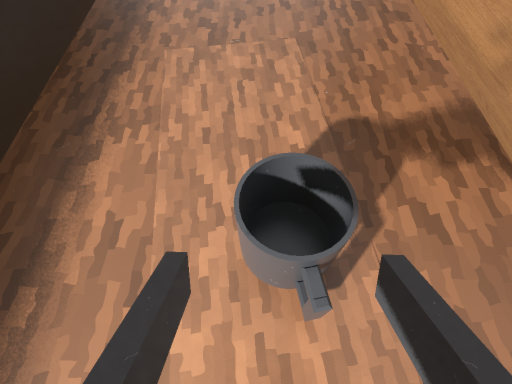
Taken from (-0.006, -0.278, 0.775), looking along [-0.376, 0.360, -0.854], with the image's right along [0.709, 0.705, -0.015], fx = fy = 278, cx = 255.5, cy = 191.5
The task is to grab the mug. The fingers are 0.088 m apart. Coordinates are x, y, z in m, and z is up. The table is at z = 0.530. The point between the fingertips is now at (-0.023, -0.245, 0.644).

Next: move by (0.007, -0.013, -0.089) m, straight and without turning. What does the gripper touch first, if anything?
Nothing

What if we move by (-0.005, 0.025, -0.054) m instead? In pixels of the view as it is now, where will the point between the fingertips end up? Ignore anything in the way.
(296, 264)

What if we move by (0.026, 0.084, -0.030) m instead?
(398, 220)

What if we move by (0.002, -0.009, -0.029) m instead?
(270, 304)

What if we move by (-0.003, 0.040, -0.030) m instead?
(320, 236)

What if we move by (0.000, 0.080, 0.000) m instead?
(377, 173)

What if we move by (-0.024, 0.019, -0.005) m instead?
(273, 220)

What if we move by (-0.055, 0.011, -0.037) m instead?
(229, 219)
